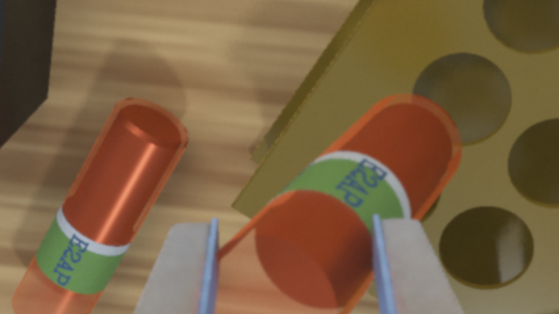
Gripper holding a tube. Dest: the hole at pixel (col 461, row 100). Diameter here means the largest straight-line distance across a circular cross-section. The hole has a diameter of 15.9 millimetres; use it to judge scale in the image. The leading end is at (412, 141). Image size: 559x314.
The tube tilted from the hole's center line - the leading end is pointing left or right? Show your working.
Leading end at (412, 141)
30 mm back along its center line: (334, 228)
If it were straight, that would be at (407, 237)
The difference has a component of 73.3 px left
At about 8.53 px/mm, that's 73.3 / 8.53 = 8.6 mm
Its tail end leans asin(8.6 / 30) = 17° that way, so its leading end points right
Answer: Right
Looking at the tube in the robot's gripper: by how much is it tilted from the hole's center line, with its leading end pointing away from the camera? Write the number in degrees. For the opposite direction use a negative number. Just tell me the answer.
1
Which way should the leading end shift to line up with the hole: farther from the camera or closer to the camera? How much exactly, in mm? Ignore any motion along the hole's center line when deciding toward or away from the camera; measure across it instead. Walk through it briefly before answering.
Leading end at (412, 141), hole at (461, 100)
Gap along the axis ≈ 23.5 mm
Pushed straight in, it lands at (415, 87)
Its miss has a component of 13.6 px closer to the camera
Scale that way ≈ 5.91 px/mm
Offset = 13.6 / 5.91 = 2.3 mm
Answer: Farther, 2.3 mm
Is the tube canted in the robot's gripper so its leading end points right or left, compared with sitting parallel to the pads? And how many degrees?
Right, 24°
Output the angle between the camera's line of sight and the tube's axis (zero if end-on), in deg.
27°
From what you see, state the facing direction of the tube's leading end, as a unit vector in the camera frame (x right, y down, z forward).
[0.39, -0.36, 0.85]
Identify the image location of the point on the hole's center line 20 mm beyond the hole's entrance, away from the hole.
(464, 147)
